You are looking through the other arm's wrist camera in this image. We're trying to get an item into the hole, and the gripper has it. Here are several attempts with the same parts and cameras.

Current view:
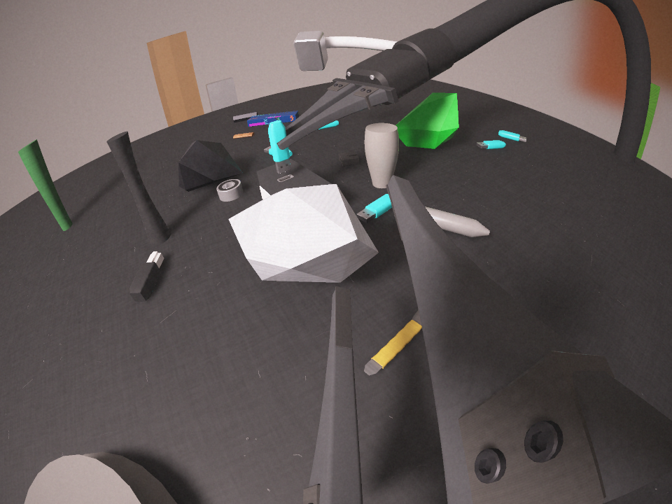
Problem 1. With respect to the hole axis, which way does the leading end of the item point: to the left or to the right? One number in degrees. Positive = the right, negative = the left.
0
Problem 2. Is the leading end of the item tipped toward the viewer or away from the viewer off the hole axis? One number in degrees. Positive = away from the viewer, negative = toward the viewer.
0
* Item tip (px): (284,171)
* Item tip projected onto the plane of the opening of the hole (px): (285,178)
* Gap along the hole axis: 7.3 mm

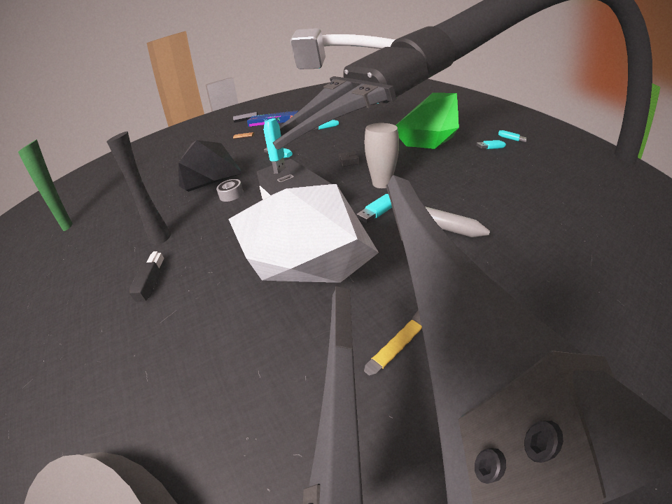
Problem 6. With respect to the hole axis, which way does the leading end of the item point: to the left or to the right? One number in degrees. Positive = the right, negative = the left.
0
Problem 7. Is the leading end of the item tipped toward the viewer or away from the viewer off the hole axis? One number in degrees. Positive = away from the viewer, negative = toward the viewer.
-2
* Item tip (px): (279,170)
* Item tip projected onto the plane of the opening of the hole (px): (282,181)
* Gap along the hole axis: 10.7 mm

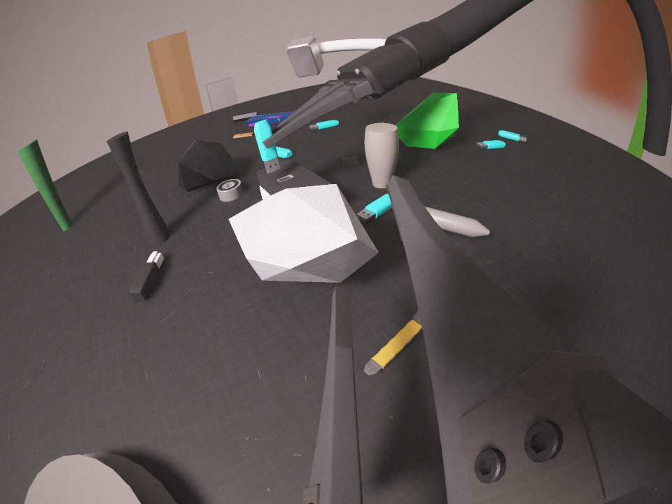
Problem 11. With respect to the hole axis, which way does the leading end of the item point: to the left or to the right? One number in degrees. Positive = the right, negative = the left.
4
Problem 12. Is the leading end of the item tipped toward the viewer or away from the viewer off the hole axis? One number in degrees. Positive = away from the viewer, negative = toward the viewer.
-7
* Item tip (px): (273,170)
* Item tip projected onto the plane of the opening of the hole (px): (275,179)
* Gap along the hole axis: 8.7 mm

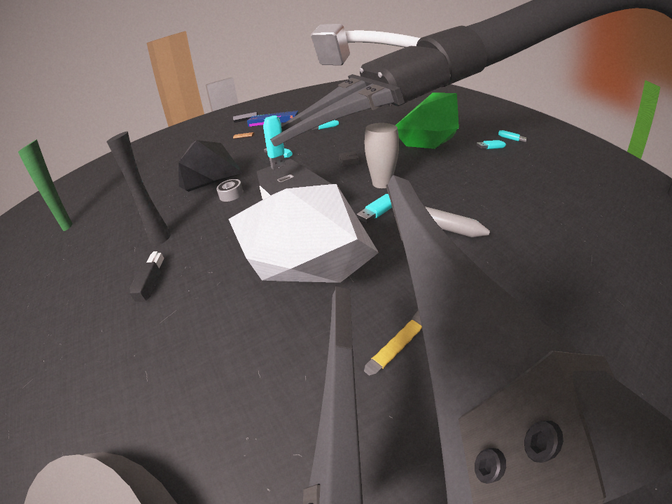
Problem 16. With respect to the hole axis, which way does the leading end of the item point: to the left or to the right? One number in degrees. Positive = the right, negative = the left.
-2
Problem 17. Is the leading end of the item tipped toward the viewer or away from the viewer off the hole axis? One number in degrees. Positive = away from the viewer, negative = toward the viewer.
4
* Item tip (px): (278,166)
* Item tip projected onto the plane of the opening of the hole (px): (280,180)
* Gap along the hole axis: 13.4 mm

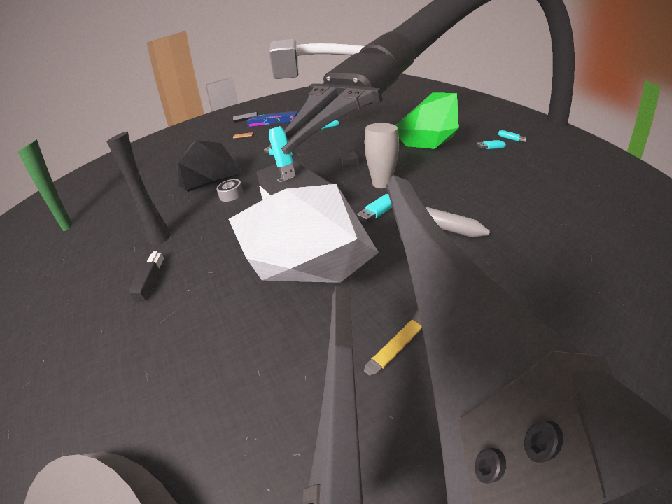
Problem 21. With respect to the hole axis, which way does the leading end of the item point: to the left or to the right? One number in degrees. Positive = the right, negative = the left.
5
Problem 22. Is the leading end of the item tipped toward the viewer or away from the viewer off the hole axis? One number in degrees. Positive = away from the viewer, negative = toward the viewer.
-15
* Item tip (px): (289,177)
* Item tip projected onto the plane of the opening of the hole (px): (289,179)
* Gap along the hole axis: 1.8 mm

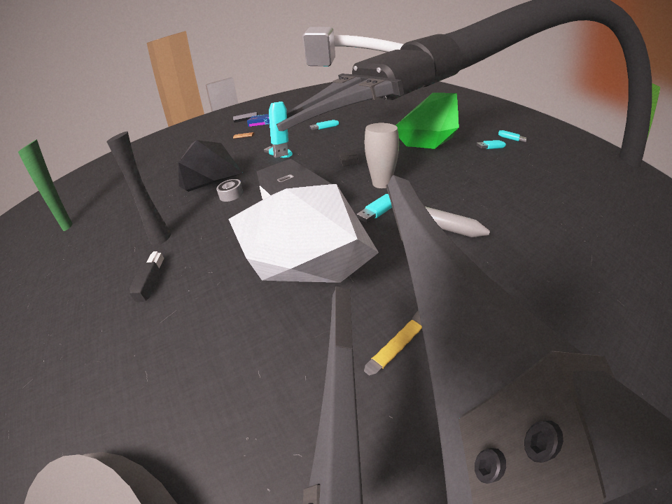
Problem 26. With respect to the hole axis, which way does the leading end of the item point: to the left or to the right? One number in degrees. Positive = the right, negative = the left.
-5
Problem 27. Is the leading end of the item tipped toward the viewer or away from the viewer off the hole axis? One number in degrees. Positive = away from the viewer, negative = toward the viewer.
-4
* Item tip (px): (280,155)
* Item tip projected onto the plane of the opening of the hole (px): (285,180)
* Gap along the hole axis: 24.0 mm

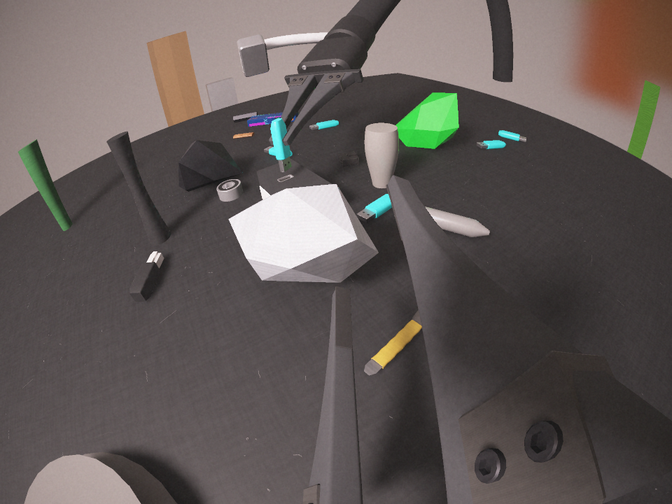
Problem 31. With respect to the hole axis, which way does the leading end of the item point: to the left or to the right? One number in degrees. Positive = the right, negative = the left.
1
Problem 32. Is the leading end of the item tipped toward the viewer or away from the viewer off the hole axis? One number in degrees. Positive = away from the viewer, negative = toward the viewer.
-2
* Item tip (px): (286,169)
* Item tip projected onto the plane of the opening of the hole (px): (287,177)
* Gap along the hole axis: 8.2 mm

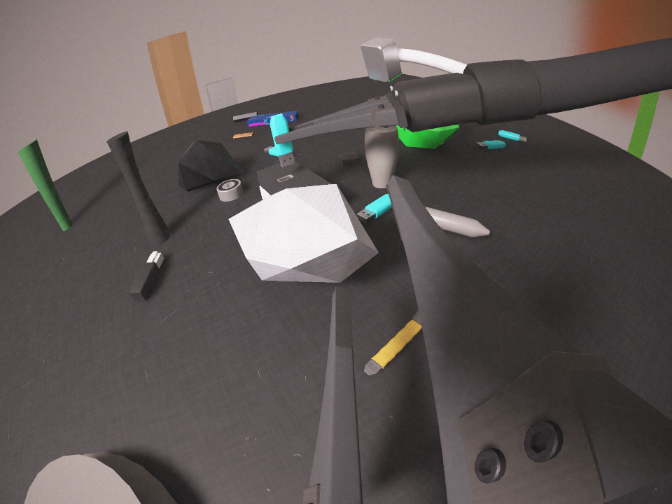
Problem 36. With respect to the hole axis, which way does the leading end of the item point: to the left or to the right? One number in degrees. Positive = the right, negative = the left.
3
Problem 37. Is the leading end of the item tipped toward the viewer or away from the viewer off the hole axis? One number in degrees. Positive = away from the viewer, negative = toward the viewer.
-2
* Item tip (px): (288,164)
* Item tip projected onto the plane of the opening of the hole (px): (290,176)
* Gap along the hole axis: 11.9 mm
